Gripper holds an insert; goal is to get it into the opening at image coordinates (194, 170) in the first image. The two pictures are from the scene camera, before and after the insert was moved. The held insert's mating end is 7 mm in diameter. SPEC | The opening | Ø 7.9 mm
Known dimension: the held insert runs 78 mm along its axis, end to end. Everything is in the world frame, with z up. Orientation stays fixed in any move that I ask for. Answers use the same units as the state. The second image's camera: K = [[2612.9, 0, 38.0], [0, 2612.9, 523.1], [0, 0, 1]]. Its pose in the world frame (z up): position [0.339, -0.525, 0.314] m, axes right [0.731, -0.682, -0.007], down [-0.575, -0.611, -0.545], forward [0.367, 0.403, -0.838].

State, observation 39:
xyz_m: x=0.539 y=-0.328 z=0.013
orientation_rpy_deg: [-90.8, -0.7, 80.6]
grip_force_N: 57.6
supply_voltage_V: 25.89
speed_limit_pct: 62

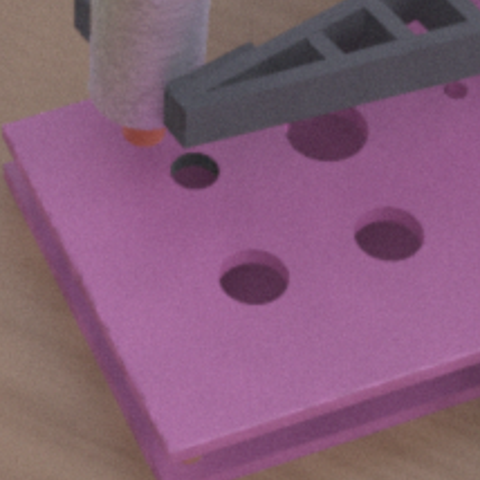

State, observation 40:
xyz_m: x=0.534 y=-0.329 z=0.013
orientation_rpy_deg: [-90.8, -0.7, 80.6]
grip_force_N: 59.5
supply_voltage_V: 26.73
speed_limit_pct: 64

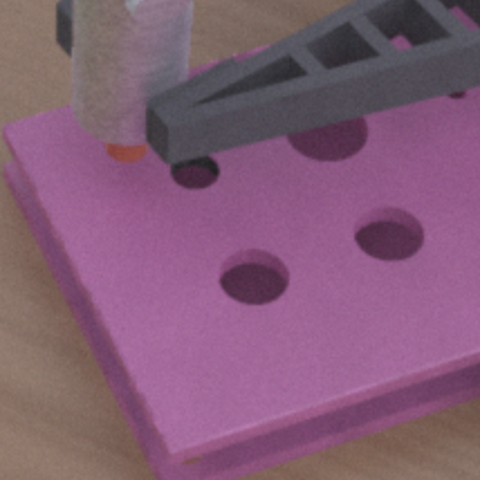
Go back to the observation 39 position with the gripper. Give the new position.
x=0.539 y=-0.328 z=0.013
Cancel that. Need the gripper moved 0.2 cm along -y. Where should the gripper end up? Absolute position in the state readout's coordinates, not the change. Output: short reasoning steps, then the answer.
Now at x=0.534 y=-0.329 z=0.013
Move by x=0.000 y=-0.002 z=0.000
x: 0.534 + 0.000 = 0.534
y: -0.329 - 0.002 = -0.331
z: 0.013 + 0.000 = 0.013
Final answer: x=0.534 y=-0.331 z=0.013
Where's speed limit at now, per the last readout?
64%
